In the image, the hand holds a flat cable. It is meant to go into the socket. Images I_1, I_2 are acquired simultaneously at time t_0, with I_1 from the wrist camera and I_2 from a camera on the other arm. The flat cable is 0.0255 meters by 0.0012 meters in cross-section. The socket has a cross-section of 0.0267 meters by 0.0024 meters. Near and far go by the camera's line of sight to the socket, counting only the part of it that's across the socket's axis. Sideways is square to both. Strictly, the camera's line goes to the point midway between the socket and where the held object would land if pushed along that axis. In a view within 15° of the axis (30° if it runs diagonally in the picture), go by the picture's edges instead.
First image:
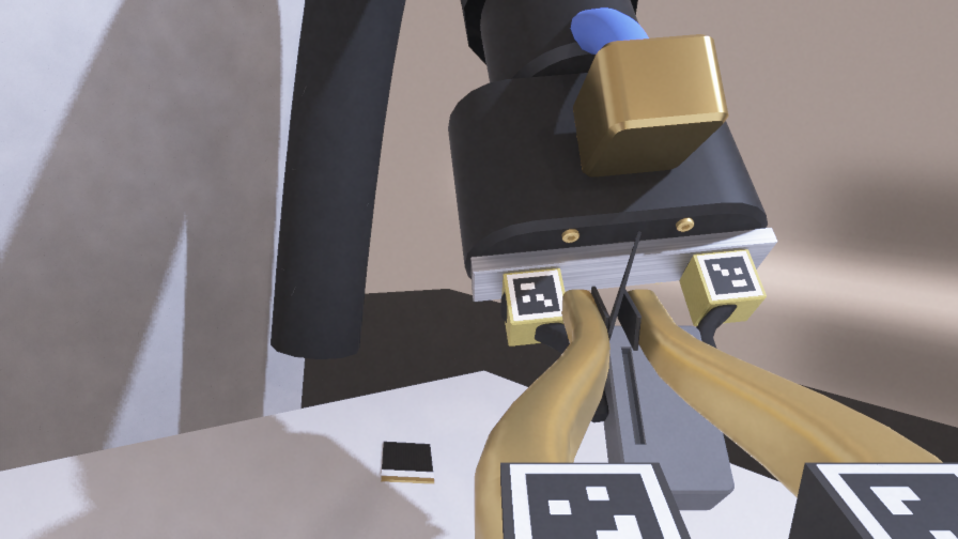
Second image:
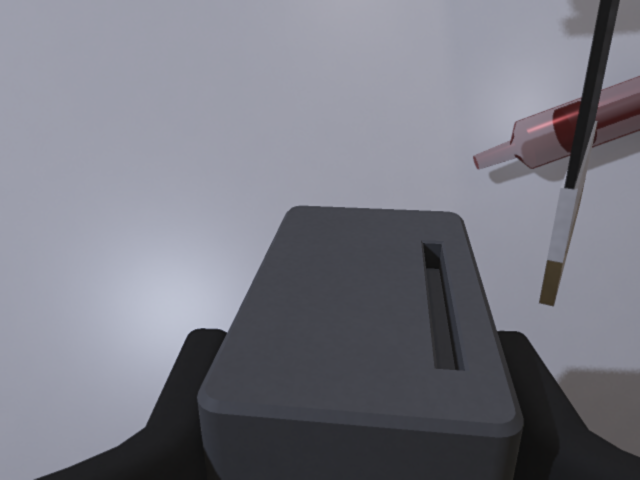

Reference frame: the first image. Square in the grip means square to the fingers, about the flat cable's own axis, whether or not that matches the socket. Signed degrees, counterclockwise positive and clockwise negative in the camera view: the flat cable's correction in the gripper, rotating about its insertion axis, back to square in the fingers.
21°

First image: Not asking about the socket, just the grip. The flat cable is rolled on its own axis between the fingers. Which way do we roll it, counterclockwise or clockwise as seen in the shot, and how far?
Counterclockwise, 21°

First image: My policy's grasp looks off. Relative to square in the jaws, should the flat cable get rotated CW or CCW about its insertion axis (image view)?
CCW

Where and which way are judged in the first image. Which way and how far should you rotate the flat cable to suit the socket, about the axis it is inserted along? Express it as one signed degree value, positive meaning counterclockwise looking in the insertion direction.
+21°

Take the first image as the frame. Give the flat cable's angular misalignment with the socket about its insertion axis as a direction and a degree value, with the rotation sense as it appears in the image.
clockwise 21 deg

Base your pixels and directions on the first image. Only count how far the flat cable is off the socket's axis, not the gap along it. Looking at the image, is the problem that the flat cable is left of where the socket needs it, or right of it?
It's left of it.

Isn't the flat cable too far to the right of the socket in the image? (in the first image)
No

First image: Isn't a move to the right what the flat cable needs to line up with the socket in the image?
Yes
